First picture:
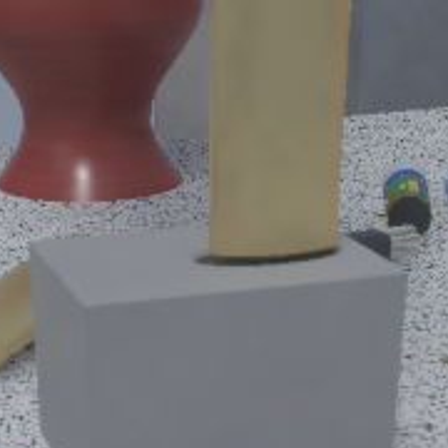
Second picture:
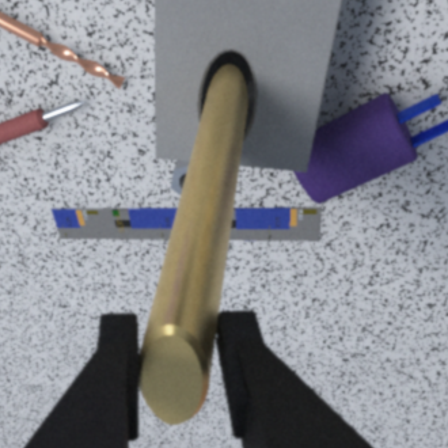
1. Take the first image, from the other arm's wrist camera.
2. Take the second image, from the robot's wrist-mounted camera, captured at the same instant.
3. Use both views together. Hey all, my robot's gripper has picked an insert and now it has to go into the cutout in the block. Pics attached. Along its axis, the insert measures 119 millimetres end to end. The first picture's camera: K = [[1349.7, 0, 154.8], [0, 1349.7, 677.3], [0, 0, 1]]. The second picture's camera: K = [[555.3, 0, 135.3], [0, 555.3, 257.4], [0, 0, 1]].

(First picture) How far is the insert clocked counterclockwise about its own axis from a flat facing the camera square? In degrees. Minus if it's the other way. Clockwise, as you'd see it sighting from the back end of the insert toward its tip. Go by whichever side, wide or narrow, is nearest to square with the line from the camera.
21
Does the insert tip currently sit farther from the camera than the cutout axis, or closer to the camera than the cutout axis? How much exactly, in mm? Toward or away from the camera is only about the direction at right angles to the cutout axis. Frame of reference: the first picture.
0 mm
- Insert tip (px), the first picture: [273, 252]
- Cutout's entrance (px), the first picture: [266, 253]
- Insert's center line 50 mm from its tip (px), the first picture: [280, 27]
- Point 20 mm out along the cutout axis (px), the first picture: [269, 167]
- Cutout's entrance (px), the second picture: [227, 104]
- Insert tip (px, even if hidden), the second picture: [226, 108]
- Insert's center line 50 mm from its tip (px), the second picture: [210, 188]
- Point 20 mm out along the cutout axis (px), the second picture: [221, 132]
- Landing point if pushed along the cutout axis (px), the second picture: [226, 108]
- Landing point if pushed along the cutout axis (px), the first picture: [273, 252]
